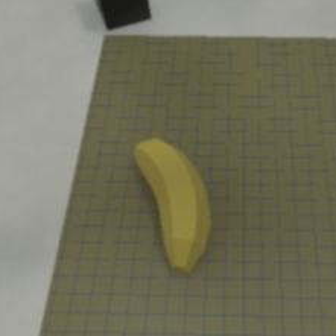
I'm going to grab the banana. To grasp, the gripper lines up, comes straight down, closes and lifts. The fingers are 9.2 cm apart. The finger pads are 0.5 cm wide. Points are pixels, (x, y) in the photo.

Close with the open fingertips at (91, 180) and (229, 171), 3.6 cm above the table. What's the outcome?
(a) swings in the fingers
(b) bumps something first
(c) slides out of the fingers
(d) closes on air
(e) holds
d
